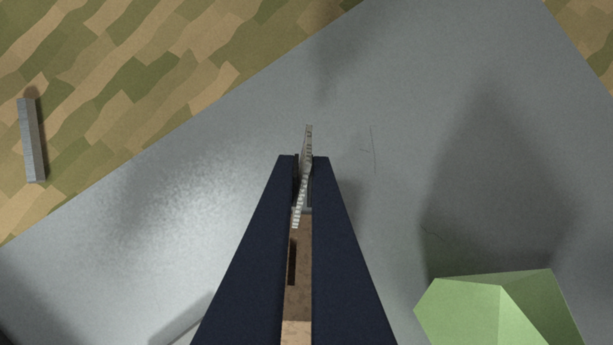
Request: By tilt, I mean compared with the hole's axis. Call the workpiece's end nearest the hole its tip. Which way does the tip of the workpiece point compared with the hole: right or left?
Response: Left

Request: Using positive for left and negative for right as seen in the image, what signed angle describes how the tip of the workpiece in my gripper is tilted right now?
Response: 7.4°

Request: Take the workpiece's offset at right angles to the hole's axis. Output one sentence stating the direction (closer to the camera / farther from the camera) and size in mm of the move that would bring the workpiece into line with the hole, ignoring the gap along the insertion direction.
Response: Move it 7.8 mm closer to the camera.

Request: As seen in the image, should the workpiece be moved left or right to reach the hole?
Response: Left

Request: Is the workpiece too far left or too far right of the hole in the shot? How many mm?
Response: Right, 0.9 mm

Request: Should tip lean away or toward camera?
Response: away
